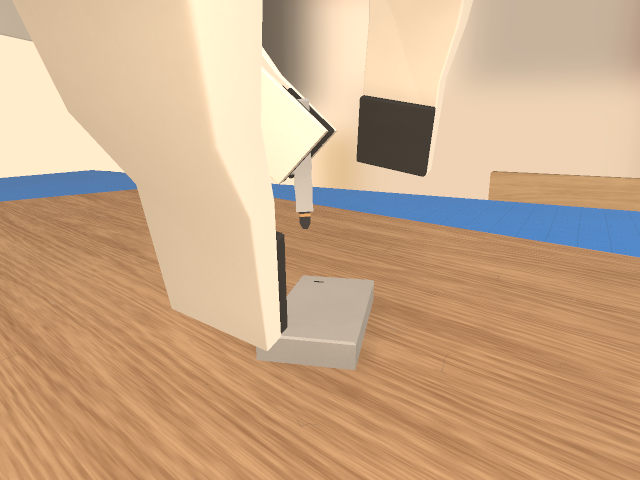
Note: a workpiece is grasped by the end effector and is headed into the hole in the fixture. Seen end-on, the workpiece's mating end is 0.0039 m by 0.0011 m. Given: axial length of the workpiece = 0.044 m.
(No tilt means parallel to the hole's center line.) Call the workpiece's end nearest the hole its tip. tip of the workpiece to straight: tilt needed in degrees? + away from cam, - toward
-12°
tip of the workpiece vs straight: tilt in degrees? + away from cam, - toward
+12°
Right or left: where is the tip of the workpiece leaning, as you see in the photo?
right
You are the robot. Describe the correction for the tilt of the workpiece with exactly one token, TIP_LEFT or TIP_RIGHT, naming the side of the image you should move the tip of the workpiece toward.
TIP_LEFT
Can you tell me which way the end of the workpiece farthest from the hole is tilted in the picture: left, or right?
Left
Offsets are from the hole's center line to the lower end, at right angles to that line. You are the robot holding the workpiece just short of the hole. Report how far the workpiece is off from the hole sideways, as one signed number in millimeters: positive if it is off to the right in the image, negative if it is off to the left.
-5 mm
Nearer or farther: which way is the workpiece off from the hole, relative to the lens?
Nearer
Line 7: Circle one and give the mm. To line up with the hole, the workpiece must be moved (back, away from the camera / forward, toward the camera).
Back, away from the camera, 20 mm
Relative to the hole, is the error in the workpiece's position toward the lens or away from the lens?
Toward the lens
